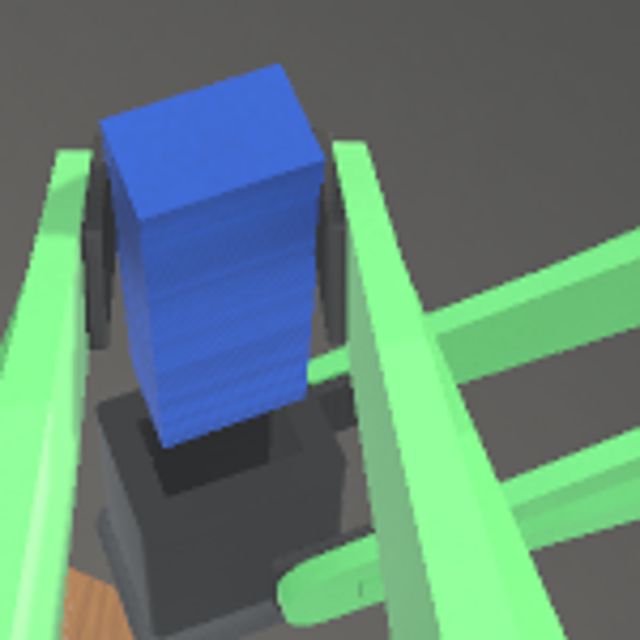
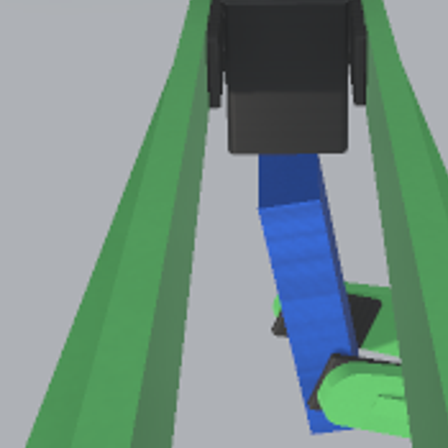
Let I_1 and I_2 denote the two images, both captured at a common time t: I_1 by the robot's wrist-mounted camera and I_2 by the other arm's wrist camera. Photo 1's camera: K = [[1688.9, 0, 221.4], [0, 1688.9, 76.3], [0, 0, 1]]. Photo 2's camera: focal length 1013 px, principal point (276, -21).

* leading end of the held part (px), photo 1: (218, 381)
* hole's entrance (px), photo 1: (219, 436)
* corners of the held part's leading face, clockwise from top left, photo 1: (132, 365), (271, 316), (305, 397), (163, 448)
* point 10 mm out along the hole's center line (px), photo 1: (218, 378)
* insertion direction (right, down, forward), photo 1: [0.01, 0.68, 0.73]
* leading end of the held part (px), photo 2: (288, 174)
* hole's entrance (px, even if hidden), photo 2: (287, 115)
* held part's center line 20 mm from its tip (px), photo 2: (312, 282)
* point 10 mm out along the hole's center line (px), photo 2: (288, 177)
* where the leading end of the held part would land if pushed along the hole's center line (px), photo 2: (287, 115)
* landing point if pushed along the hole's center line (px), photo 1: (219, 436)
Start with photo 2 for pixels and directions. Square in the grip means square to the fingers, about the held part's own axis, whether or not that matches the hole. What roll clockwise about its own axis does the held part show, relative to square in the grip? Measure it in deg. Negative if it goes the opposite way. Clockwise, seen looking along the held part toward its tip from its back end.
-18.9
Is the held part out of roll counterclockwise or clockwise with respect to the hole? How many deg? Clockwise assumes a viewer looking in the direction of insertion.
0.0°
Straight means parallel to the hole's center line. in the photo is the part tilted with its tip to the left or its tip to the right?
left
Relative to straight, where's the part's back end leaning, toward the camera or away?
It's leaning away from the camera.
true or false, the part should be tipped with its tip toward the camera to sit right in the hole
false
